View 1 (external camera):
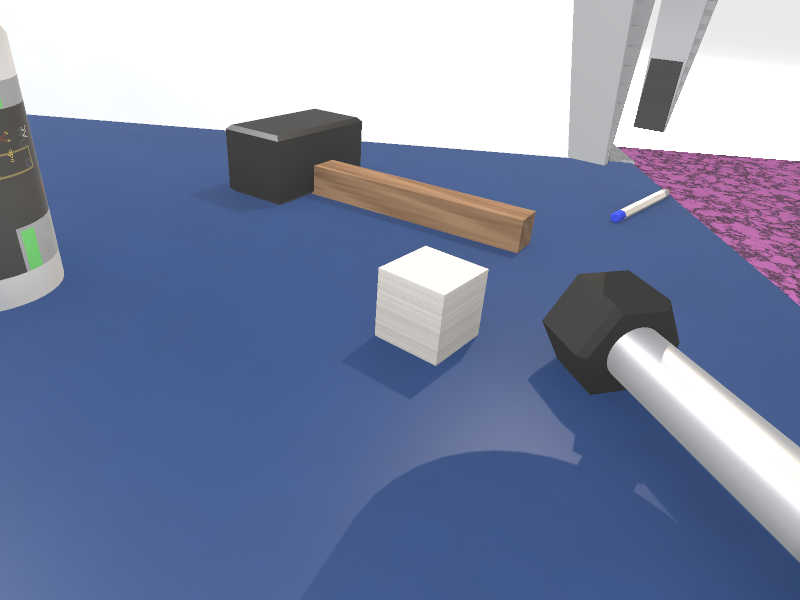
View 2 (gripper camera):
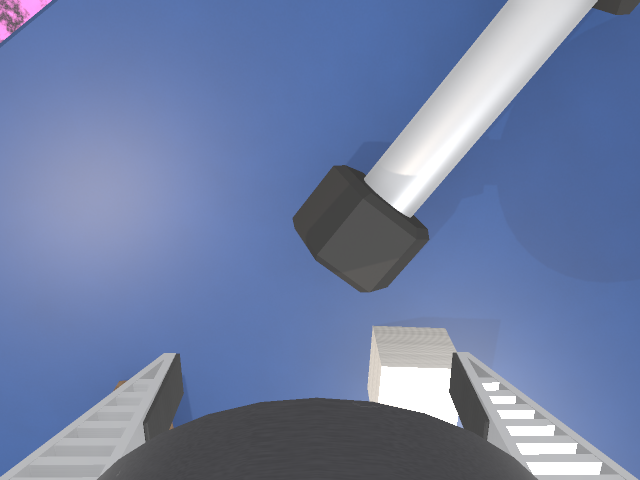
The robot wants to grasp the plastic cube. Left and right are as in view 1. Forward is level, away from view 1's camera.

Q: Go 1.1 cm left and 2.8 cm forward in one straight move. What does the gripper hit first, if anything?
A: Nothing
